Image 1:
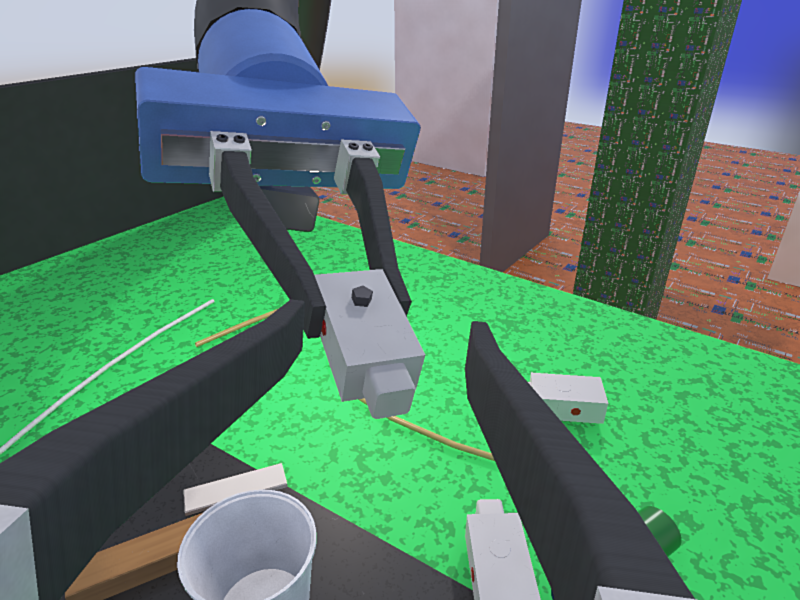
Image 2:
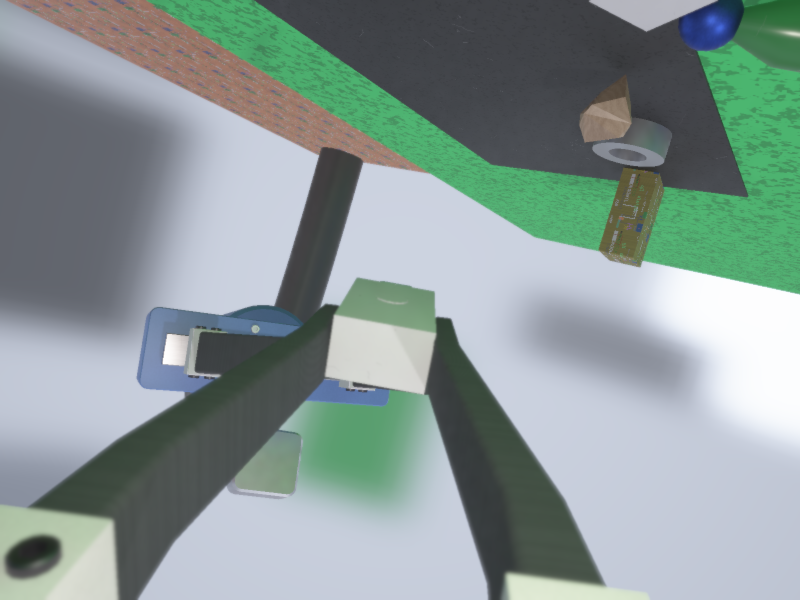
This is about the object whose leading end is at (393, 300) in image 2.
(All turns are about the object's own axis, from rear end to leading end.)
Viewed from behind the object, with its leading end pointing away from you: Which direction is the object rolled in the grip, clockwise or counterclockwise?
clockwise
